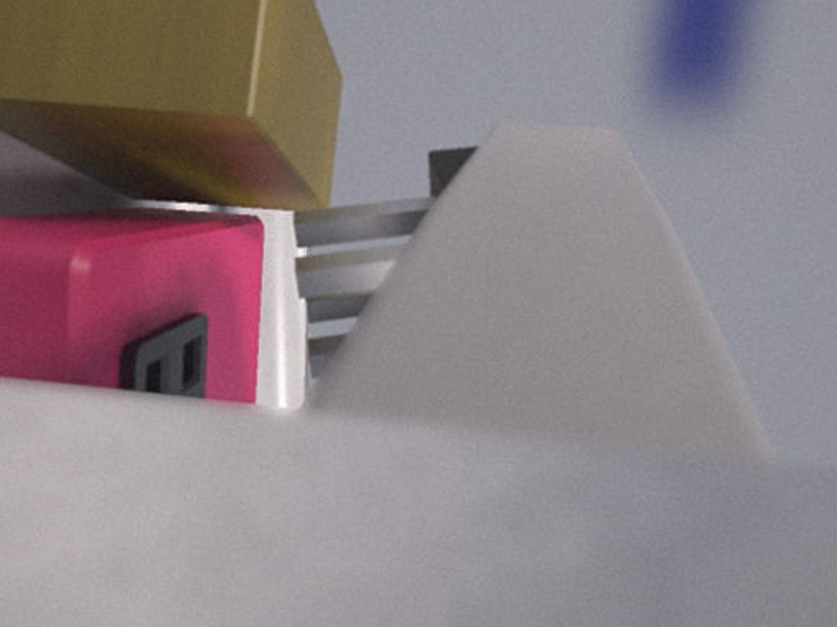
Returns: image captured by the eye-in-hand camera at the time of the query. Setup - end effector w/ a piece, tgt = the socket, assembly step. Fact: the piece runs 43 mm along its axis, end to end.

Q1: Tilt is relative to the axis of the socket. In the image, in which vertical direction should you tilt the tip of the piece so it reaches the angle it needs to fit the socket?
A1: Up

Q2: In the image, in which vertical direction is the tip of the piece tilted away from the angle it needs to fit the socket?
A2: Down

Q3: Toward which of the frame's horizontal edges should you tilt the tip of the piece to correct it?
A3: Toward the top edge

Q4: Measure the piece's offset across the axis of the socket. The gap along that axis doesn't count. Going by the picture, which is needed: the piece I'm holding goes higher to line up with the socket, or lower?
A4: lower

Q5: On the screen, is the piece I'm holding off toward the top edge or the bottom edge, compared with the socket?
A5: top

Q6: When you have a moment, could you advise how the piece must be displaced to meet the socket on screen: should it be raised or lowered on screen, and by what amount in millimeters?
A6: Lowered, 18 mm

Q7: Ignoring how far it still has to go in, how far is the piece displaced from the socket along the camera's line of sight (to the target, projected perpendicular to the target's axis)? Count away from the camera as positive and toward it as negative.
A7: -6 mm

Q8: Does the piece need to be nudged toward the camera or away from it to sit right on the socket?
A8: Away from it

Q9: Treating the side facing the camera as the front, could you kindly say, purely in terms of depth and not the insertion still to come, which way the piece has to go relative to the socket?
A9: Toward the back

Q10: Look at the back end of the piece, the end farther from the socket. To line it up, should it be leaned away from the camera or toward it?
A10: Toward it

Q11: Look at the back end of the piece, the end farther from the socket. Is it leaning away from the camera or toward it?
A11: Away

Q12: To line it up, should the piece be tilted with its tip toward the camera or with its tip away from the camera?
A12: Tilt it 7° with its tip away from the camera.
